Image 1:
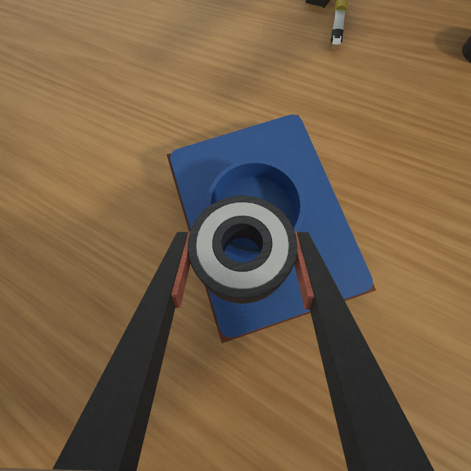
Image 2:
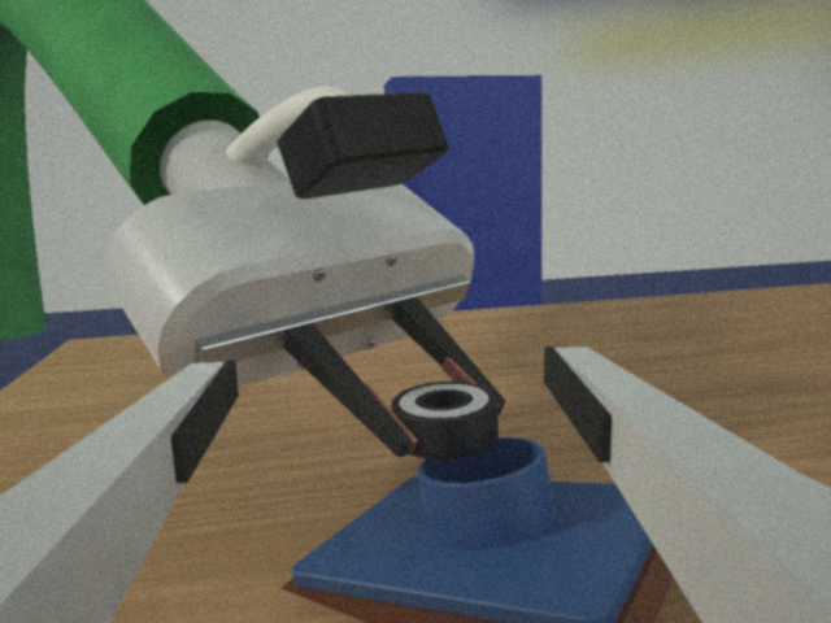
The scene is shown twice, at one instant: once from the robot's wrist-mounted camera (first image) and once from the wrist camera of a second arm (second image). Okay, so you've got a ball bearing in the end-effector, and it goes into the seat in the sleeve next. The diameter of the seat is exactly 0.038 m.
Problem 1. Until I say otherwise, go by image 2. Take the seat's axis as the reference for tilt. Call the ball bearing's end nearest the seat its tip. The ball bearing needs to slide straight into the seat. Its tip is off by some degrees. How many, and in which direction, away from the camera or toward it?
8 degrees, away from the camera.
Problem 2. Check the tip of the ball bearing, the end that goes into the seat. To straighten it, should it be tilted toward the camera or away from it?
Toward the camera
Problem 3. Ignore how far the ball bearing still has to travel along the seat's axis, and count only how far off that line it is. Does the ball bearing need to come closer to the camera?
Yes.
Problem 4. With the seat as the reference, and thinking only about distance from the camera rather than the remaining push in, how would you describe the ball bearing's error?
Further from the camera than the target
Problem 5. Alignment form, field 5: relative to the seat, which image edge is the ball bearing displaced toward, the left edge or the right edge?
Left edge
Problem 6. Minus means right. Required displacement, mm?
-9.9 mm
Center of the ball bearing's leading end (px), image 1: (242, 254)
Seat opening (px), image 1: (255, 203)
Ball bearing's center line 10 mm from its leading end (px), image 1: (242, 245)
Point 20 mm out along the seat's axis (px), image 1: (258, 183)
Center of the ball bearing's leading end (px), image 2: (446, 435)
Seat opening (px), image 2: (480, 459)
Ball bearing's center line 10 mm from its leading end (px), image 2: (444, 409)
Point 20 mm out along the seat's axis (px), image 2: (469, 399)
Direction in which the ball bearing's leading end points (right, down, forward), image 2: [0.07, 0.97, 0.23]
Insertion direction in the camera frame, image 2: [0.19, 0.98, 0.09]
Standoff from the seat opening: 3.4 mm
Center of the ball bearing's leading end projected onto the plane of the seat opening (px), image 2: (448, 444)
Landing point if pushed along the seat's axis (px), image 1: (242, 255)
